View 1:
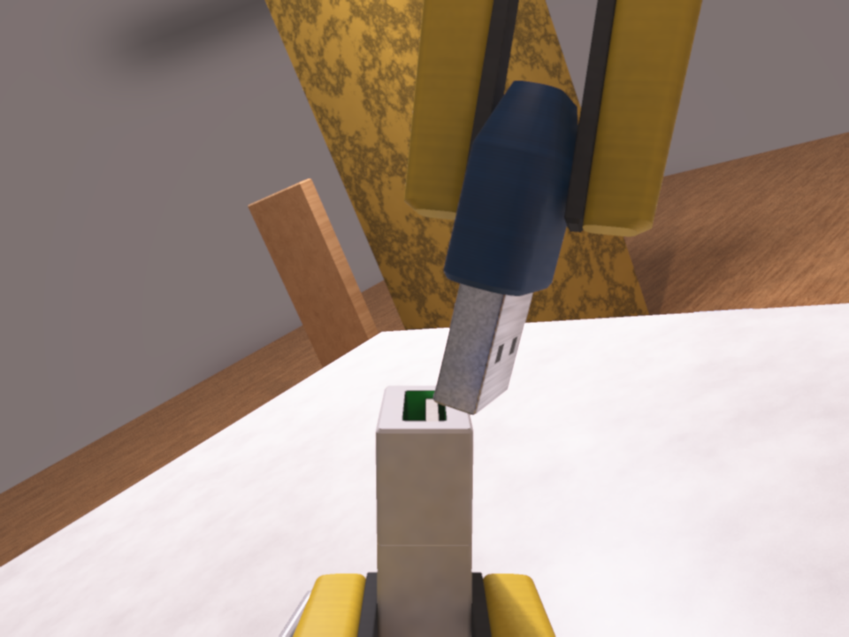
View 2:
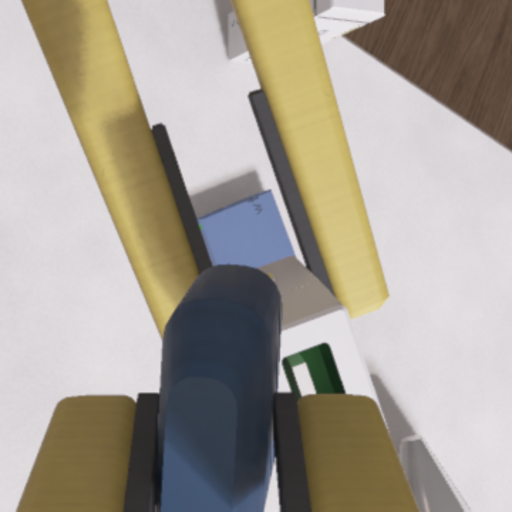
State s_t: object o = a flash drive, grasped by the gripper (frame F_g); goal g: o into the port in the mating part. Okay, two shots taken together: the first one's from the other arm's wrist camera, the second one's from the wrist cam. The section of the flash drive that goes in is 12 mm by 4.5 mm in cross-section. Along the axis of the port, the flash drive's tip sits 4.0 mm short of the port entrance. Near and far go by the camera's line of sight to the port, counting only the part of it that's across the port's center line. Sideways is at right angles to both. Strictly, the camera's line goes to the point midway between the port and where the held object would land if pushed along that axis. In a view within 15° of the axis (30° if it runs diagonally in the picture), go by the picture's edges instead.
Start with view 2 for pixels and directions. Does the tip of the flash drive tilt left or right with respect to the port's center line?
right

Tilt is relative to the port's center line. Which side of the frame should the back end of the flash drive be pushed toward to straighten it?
Right

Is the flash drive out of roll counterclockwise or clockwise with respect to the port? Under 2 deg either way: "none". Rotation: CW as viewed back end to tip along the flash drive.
clockwise

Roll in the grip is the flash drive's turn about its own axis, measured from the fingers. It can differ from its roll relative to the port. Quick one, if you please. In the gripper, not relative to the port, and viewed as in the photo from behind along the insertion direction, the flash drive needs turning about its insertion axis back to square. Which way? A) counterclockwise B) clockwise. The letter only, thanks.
A

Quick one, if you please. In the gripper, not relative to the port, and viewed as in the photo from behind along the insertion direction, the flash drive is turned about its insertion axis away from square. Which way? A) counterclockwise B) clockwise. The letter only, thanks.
B

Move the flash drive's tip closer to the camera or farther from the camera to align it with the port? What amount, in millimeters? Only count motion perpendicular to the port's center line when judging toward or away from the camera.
farther, 11 mm

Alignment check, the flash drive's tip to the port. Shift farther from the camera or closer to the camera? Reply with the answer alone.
farther
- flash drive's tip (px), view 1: (472, 396)
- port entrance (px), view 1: (424, 404)
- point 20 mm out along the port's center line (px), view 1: (424, 233)
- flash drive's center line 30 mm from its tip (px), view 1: (546, 96)
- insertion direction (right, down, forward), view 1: [0.00, 0.99, 0.17]
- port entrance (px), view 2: (325, 412)
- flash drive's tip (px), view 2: (247, 336)
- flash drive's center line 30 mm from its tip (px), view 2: (199, 463)
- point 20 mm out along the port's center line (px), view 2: (372, 489)
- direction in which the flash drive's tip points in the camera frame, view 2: [0.14, 0.03, 0.99]
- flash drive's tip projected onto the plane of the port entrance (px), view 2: (242, 326)
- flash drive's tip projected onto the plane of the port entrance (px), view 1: (471, 434)

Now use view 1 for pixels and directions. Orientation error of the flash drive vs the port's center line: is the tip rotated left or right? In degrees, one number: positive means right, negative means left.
-13
